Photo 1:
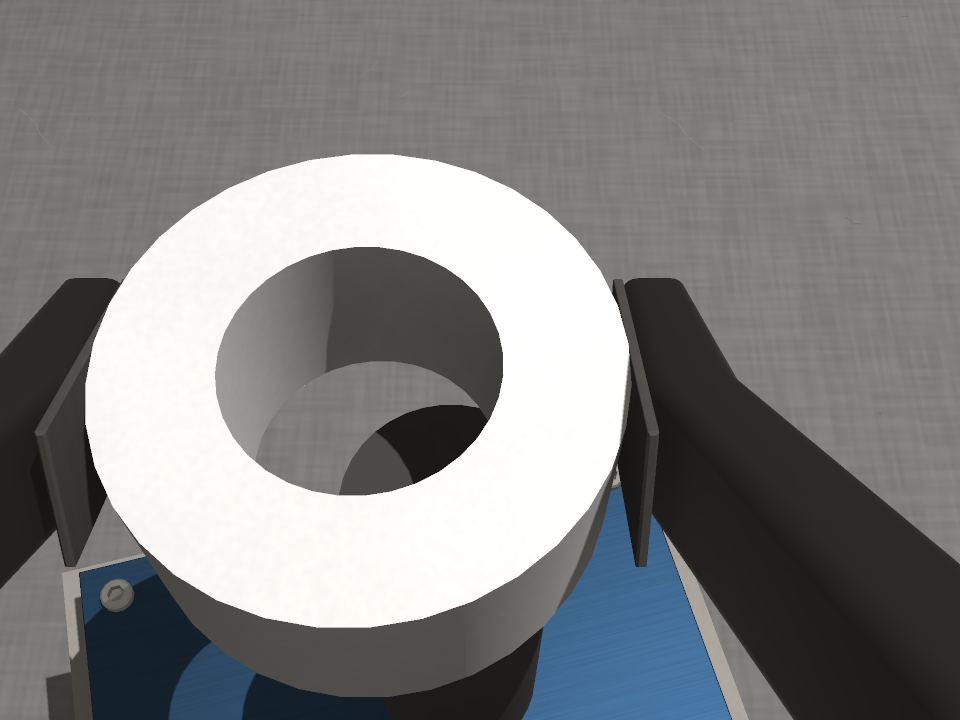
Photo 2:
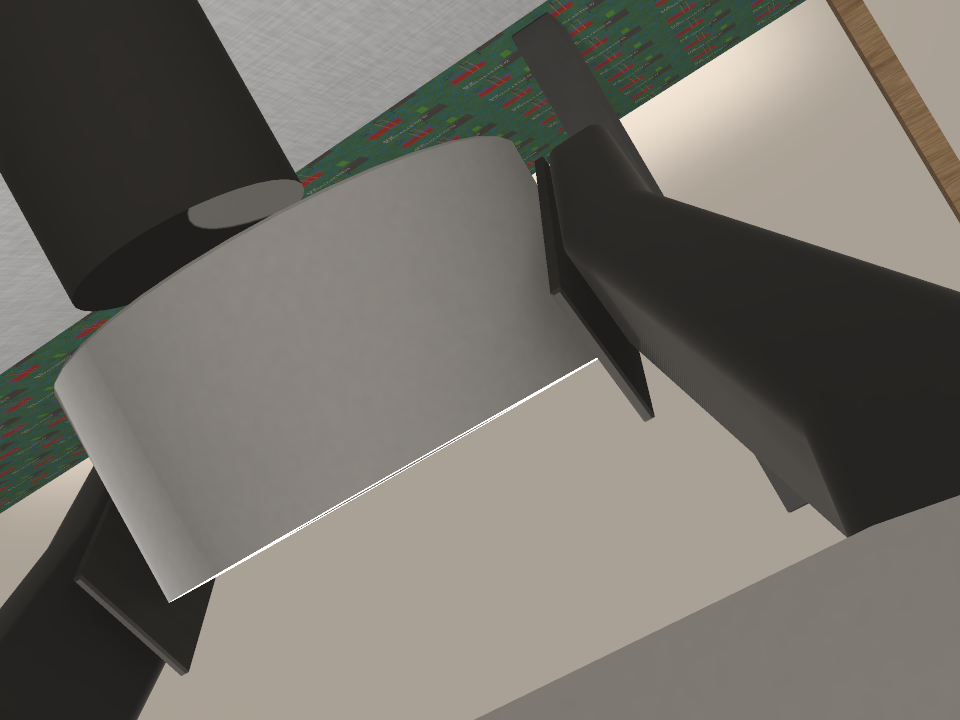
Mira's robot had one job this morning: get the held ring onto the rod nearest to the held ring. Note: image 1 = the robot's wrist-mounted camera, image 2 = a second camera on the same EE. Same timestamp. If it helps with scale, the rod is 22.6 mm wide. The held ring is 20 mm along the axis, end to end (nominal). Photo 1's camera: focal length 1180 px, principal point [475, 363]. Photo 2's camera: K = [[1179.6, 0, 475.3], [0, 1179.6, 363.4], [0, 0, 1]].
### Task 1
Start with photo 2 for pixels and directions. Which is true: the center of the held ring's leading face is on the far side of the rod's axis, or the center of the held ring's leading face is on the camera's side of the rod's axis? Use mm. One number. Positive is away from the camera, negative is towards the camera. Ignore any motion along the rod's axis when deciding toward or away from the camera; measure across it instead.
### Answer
-2.1
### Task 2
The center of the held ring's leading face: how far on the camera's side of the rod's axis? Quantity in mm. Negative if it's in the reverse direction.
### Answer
2.1
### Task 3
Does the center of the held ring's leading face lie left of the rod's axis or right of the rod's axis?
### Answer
Right
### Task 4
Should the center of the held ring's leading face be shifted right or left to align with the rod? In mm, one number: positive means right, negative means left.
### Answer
-6.6
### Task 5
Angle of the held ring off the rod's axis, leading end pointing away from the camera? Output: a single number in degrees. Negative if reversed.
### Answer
0.0
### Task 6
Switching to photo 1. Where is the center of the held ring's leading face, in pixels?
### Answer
[376, 466]
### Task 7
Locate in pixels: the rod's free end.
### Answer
[449, 502]
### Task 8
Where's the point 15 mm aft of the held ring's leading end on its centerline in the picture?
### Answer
[364, 391]
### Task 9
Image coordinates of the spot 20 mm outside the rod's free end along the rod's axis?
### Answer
[445, 409]
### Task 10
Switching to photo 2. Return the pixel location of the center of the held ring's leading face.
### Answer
[293, 273]
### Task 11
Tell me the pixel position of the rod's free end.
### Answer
[191, 247]
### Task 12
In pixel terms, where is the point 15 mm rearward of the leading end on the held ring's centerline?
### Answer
[377, 422]
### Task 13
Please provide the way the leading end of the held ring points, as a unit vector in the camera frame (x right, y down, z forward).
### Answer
[-0.50, -0.87, 0.05]
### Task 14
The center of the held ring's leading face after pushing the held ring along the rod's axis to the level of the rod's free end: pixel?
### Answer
[255, 206]
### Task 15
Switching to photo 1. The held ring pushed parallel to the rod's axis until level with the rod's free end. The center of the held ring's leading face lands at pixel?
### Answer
[381, 495]
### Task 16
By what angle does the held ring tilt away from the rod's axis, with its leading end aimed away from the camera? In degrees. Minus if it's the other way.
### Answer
0.0
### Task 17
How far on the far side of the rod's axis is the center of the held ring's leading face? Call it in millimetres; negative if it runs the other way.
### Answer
1.7
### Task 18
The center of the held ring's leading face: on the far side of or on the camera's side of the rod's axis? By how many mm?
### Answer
Far side, 1.7 mm
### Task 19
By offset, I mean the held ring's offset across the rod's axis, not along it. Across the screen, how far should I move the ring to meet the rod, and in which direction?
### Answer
6.8 mm to the right
